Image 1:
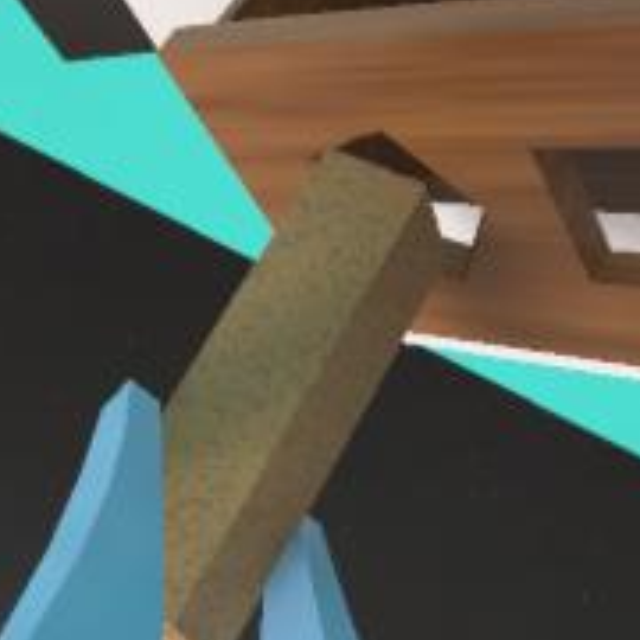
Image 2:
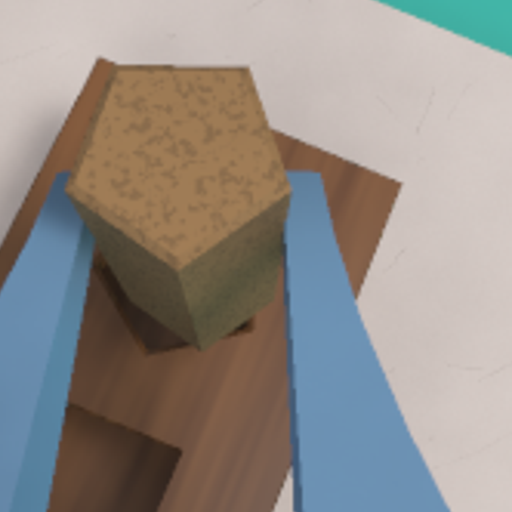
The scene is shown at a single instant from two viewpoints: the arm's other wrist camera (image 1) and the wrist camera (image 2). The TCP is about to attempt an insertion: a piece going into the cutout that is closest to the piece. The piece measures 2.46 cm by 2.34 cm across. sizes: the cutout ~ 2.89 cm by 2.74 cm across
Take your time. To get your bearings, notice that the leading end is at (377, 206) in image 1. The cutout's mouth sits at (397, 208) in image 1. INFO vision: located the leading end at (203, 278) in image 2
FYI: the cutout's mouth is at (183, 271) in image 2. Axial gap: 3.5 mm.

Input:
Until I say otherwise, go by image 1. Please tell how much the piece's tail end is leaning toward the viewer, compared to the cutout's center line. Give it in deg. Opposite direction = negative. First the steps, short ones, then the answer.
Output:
If it were straight, the piece would be seen about 59° from end-on
It's seen about 57° from end-on
Its tail end leans 59 - 57 = 2° toward the viewer, so its leading end points away from the viewer
=> 2

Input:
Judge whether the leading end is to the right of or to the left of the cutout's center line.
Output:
left

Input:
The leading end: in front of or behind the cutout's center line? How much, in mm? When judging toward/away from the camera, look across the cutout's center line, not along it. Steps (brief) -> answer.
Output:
Image 1: leading end at (377, 206), cutout at (397, 208)
Image 2: leading end at (203, 278), cutout at (183, 271)
Let g be the gap along the axis, d the offset away from image 1's camera, and s the offset to the right in image 1
s ≈ -2.6 mm
In image 1 it looks 1.4 mm out along the axis: 0.85 g + 0.52 d = 1.4
In image 2 it looks -1.2 mm out along the axis: 0.25 g + 0.92 d - 0.3 s = -1.2
Solving: g = 3.6 mm, d = -3.1 mm
=> 3.1 mm in front

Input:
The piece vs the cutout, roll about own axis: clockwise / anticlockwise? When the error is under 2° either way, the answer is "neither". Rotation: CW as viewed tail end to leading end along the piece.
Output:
anticlockwise

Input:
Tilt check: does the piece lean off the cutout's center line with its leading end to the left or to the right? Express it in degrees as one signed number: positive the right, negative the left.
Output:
-4

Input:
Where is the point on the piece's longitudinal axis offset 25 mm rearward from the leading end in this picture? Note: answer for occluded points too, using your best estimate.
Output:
(298, 339)

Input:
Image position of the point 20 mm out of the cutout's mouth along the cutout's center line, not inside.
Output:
(327, 308)

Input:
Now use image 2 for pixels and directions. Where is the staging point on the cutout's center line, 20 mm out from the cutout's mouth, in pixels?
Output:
(183, 240)

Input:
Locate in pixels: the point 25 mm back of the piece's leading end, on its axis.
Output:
(196, 247)

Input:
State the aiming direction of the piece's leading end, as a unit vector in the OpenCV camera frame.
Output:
[-0.06, 0.25, 0.97]

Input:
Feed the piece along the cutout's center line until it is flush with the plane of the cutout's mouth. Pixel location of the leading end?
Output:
(202, 283)

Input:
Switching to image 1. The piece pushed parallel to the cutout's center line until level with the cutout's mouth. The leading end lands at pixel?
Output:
(389, 188)
